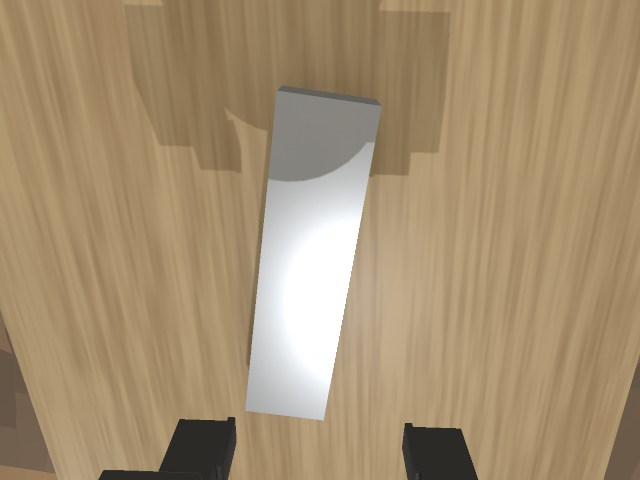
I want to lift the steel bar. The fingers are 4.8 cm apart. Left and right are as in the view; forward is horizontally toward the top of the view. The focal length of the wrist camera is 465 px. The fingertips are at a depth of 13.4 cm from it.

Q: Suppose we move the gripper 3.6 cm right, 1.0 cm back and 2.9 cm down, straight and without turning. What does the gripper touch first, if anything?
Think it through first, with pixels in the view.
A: Path of the gripper's tip: [319, 431] to [423, 392]
Height above the table: 9.1 cm to 6.2 cm
Nothing is in the way.
Answer: Nothing

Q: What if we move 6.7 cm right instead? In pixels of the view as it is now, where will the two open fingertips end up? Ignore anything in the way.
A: [469, 432] and [638, 438]

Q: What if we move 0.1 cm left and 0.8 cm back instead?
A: [235, 449] and [398, 454]

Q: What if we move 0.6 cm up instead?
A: [231, 446] and [406, 452]

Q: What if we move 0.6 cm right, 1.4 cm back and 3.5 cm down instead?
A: [273, 387] and [403, 391]

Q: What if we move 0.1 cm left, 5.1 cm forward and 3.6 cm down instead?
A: [243, 220] and [394, 224]
